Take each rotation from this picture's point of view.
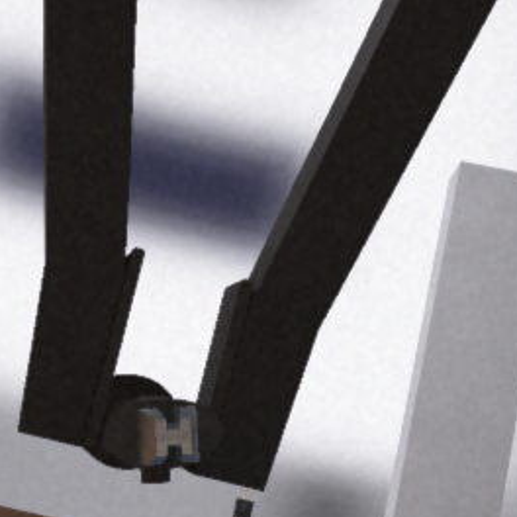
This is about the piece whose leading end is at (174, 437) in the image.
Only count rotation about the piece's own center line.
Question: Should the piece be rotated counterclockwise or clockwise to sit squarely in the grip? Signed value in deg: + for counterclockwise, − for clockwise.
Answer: -17
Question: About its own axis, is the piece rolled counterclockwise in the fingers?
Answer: Yes
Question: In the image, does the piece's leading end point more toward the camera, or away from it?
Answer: Toward
